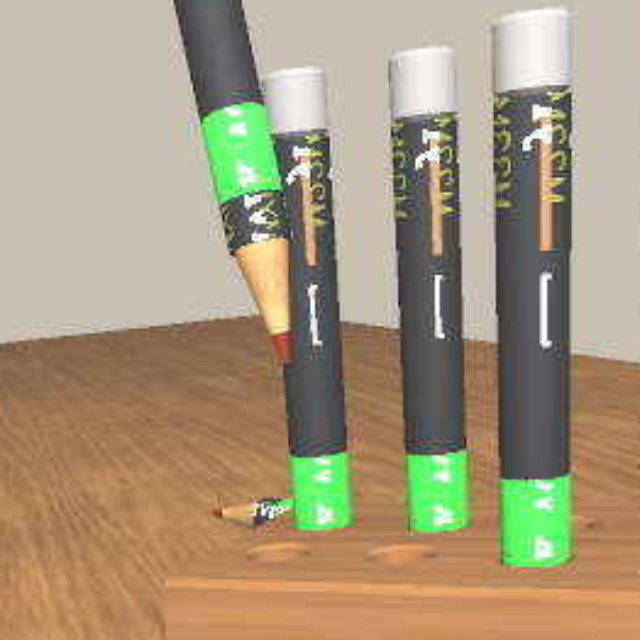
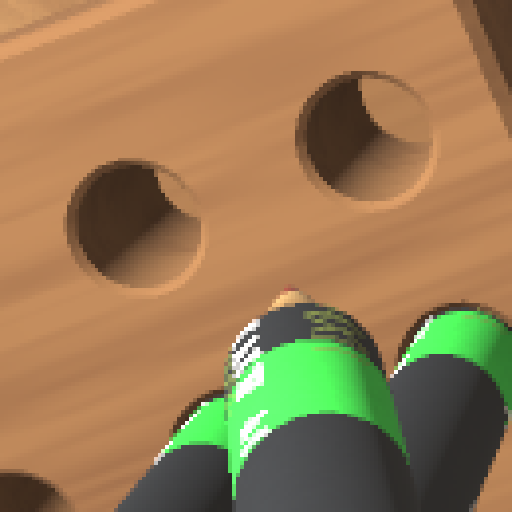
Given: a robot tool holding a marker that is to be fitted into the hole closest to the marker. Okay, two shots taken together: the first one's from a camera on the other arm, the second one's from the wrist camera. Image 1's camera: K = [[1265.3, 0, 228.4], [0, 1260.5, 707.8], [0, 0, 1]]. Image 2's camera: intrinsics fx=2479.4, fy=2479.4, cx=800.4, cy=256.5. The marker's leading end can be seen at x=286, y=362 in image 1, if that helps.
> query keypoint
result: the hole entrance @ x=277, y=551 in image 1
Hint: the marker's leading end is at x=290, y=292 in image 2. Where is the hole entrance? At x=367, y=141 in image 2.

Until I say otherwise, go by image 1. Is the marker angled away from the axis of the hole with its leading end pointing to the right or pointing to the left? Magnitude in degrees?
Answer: 8° right
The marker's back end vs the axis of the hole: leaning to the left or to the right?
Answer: left
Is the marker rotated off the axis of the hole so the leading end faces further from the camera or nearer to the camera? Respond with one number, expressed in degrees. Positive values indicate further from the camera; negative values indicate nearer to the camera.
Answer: -13
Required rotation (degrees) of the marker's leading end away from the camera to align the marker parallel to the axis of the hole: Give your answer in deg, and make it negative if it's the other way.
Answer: 13
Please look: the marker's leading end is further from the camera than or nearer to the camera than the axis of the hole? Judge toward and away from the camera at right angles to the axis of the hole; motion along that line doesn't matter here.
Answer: further
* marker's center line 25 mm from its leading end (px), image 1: x=255, y=221
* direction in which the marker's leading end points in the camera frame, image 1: [0.22, 0.97, 0.13]
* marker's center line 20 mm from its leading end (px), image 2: x=304, y=375
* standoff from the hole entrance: 33.7 mm
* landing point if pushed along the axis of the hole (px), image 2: x=365, y=200
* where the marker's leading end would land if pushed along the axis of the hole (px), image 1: x=299, y=545
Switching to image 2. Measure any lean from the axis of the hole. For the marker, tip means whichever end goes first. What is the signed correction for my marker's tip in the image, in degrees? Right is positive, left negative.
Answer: 15°
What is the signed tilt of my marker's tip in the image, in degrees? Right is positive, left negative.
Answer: -15°
